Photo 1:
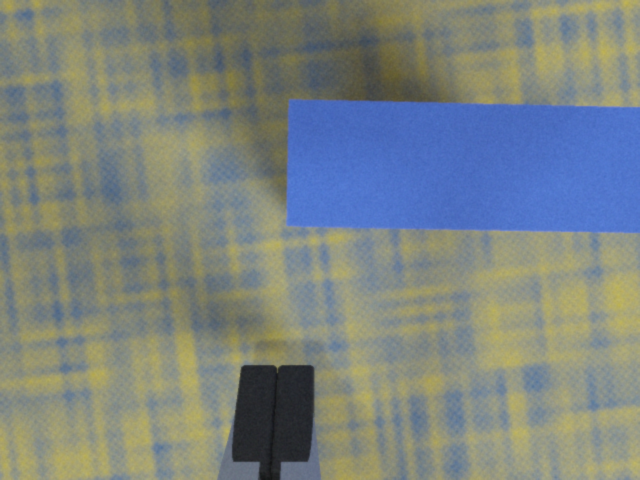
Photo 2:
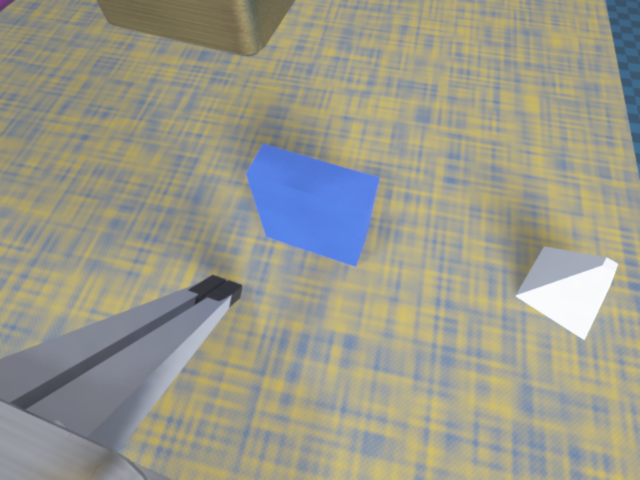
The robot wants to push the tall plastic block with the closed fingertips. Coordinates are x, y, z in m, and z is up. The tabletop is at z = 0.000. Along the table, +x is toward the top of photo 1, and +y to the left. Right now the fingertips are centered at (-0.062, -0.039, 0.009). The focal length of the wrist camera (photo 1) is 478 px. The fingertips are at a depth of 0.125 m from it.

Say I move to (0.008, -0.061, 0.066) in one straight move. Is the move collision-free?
No.

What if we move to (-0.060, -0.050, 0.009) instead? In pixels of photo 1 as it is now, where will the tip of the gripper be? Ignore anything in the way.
(322, 368)

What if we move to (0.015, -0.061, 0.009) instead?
(365, 80)

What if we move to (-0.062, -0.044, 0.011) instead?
(300, 375)

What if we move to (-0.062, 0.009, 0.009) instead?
(95, 373)
